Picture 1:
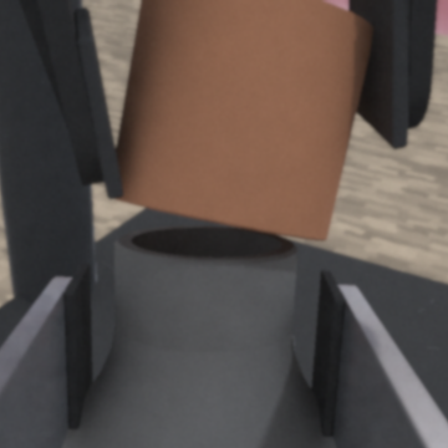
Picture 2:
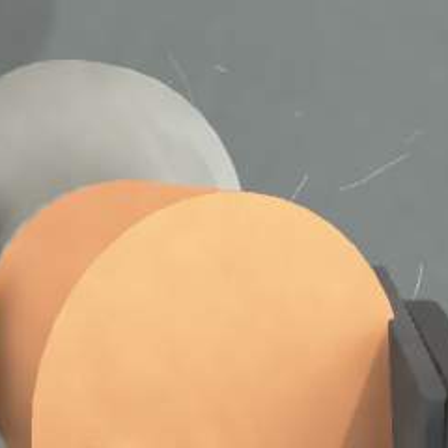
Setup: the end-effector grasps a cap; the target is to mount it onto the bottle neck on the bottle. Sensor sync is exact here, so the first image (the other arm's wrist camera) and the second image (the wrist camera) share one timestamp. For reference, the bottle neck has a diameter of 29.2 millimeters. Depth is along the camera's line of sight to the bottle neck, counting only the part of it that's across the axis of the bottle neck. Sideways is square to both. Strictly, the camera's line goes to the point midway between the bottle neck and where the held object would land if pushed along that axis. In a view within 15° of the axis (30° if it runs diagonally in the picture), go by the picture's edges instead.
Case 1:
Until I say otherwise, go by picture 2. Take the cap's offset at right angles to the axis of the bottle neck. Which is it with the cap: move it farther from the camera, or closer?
Move it closer to the camera, 2.3 mm.

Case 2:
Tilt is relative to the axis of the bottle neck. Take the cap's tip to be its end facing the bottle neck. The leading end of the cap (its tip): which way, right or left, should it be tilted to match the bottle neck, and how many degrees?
Right, 12°

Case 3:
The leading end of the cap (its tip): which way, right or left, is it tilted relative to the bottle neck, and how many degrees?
Left, 12°

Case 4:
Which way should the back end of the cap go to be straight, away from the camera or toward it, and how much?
Away from the camera, 2 degrees.

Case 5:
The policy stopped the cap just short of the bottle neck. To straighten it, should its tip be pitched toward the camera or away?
Its tip should be pitched toward the camera.

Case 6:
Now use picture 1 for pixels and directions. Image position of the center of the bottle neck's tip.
(206, 241)

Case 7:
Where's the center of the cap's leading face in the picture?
(217, 218)

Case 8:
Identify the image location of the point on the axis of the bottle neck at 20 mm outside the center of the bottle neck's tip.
(209, 109)

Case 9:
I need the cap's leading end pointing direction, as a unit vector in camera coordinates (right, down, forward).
[-0.19, 0.96, 0.22]

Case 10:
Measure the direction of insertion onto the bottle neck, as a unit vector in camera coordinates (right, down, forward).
[-0.03, 0.94, 0.34]

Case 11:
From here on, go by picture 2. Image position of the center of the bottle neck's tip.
(109, 304)

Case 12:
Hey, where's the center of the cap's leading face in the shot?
(124, 330)

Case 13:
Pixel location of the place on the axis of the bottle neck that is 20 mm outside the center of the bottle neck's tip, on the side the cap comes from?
(131, 362)

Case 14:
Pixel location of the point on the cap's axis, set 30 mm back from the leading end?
(231, 399)

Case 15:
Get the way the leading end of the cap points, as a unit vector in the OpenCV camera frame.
[-0.36, 0.16, 0.92]

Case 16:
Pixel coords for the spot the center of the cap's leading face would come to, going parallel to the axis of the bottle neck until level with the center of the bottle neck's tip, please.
(120, 320)

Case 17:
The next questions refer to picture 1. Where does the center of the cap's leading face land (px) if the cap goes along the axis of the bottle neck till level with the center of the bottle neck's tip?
(216, 243)

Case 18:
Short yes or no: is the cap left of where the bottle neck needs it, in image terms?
No

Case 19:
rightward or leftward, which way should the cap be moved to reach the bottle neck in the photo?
leftward
